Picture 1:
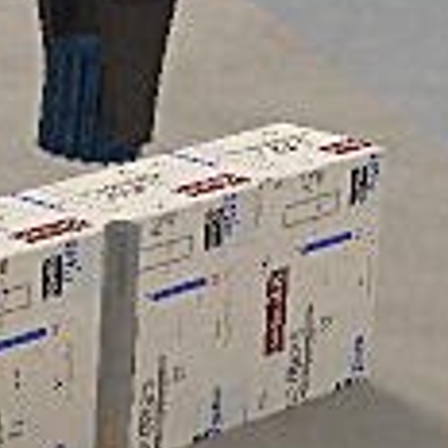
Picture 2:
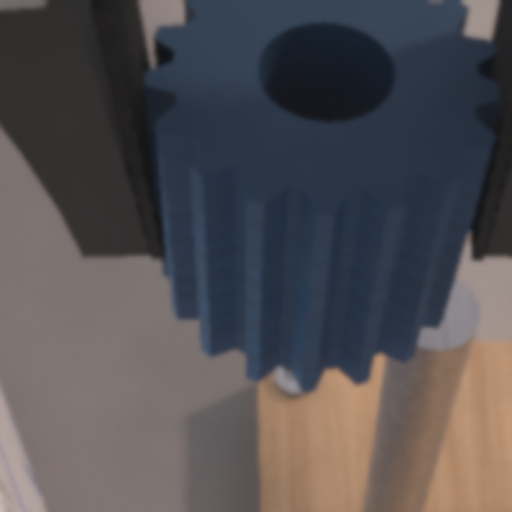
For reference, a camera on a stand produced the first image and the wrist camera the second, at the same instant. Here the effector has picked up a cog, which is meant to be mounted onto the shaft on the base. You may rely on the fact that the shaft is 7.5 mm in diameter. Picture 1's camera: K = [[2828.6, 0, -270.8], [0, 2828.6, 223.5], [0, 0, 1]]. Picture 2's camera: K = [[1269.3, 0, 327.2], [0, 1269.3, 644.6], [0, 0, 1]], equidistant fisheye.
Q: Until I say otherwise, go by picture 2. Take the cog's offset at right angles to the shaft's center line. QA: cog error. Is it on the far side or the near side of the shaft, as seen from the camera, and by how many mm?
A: Near side, 4.6 mm
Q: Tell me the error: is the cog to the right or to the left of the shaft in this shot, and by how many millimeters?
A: To the left, 10.5 millimeters
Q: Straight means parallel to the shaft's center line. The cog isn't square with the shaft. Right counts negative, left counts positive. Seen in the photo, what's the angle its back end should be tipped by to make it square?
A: 2°
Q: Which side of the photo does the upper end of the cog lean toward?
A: The right.
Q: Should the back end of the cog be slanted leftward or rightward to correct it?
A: It should be slanted leftward.
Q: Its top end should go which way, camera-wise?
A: Toward the camera.
